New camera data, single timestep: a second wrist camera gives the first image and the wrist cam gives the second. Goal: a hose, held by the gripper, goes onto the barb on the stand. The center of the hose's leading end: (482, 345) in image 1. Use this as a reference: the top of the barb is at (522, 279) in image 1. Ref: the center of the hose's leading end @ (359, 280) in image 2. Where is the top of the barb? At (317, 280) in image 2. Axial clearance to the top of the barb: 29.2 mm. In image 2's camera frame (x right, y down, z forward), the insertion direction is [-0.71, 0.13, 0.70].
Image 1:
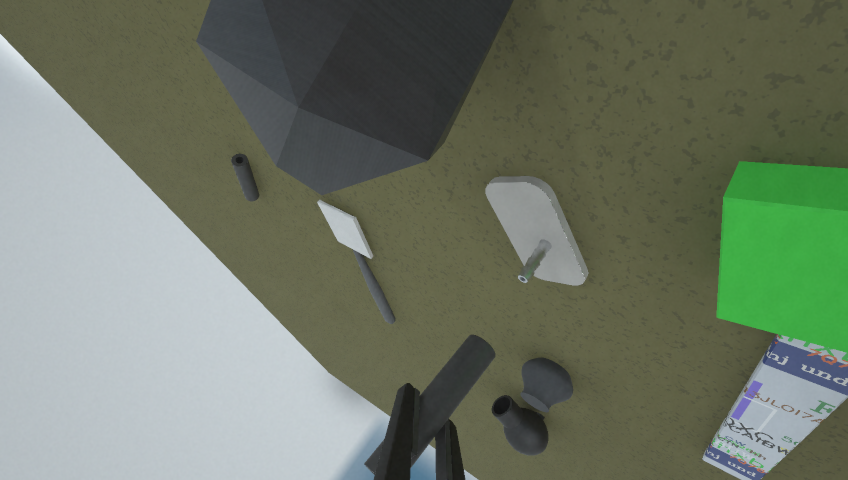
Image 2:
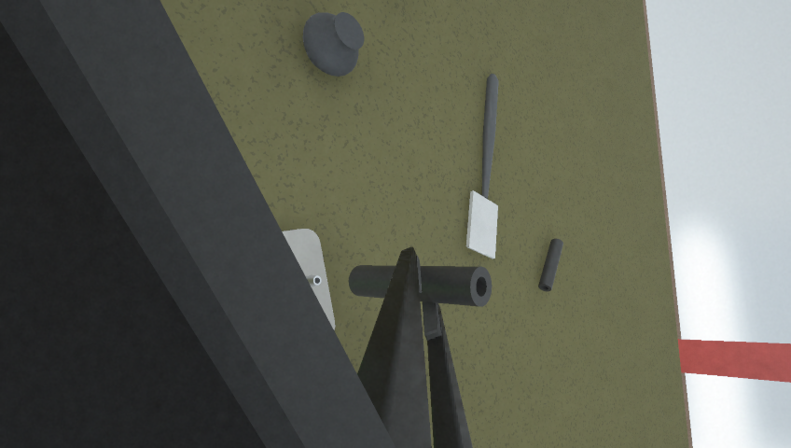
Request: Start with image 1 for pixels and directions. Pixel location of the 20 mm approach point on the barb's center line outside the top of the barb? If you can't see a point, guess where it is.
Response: (493, 323)
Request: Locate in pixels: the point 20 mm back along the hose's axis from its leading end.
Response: (443, 395)
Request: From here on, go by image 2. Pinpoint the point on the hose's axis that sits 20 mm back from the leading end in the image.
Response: (402, 282)
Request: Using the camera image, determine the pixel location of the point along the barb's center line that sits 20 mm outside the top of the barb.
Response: (348, 277)
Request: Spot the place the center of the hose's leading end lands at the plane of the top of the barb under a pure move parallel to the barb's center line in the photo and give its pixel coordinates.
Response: (312, 284)
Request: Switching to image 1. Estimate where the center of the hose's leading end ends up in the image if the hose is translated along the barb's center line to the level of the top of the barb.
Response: (526, 278)
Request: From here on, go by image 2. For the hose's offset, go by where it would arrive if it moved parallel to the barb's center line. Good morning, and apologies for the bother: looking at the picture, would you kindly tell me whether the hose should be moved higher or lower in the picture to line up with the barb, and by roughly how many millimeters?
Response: Higher, by 1 mm
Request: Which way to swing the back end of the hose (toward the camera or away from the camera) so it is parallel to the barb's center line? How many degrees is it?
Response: 2 deg toward
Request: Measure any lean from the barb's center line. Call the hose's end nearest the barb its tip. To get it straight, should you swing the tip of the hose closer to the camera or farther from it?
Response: farther
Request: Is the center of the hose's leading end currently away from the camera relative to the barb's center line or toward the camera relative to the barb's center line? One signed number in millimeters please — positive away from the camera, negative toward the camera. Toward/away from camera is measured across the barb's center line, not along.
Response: -2
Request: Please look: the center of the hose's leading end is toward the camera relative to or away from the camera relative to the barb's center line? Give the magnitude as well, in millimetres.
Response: 2 mm toward
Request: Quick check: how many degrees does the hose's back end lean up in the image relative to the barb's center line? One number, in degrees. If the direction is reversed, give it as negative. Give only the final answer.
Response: -5
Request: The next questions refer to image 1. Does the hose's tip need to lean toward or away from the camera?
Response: It needs to lean toward the camera.
